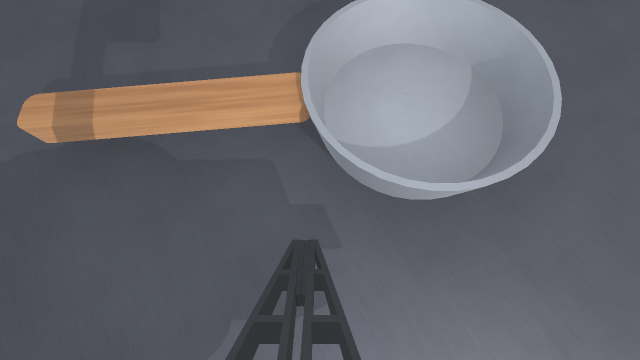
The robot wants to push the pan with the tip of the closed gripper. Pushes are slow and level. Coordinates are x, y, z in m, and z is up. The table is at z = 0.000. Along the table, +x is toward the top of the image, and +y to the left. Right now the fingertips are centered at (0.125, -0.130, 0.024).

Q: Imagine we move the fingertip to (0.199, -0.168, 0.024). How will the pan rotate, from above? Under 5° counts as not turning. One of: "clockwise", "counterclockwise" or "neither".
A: neither
